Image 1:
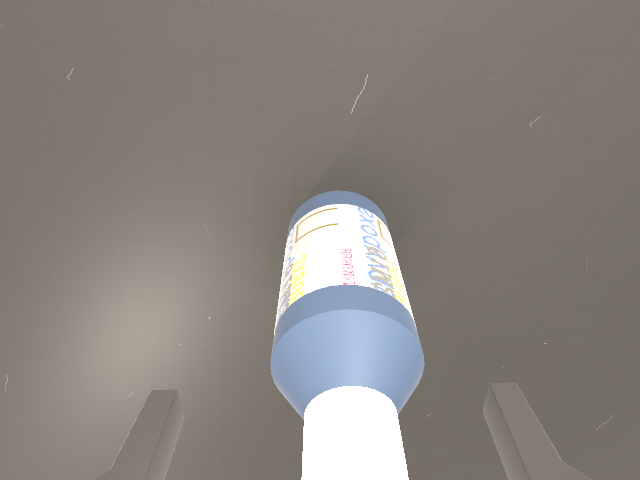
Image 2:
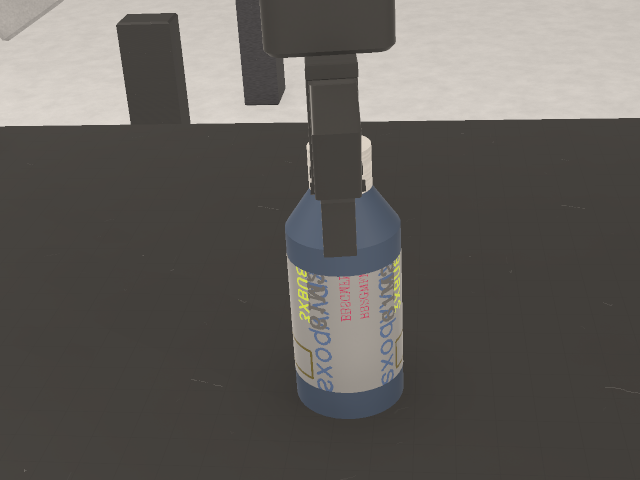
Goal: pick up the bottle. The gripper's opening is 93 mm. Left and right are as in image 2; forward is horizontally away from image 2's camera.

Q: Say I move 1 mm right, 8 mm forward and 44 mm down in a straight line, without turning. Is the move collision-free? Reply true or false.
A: true
